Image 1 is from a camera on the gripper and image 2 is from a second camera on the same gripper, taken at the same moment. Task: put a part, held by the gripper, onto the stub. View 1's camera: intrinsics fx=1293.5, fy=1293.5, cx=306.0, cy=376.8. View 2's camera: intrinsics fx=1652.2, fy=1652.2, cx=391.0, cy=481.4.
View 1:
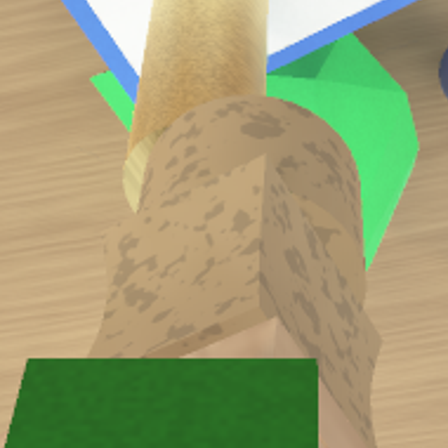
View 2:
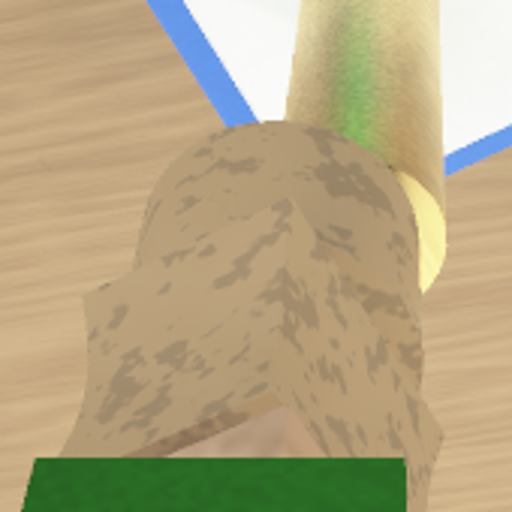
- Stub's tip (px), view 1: (193, 184)
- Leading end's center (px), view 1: (252, 191)
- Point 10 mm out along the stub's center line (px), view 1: (188, 237)
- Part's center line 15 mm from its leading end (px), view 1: (247, 270)
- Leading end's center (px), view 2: (281, 244)
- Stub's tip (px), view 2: (356, 241)
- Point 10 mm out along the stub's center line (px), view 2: (353, 302)
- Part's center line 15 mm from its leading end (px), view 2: (271, 345)
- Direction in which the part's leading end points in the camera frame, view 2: [0.00, -0.64, 0.77]
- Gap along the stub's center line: 1.1 mm
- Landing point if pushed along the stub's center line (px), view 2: (282, 238)
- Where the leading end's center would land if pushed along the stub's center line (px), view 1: (252, 185)
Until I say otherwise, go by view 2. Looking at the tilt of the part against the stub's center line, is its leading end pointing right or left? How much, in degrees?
1 degree left
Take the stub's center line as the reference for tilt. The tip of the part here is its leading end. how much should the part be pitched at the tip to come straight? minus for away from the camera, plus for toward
-2°
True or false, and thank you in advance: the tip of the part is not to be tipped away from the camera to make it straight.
False
